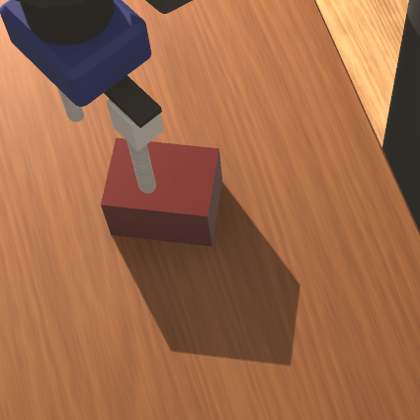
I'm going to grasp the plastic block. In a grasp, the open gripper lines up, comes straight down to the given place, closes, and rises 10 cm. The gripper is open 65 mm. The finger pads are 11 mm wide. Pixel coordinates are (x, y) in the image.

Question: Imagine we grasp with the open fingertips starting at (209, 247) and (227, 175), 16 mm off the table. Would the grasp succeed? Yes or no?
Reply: No
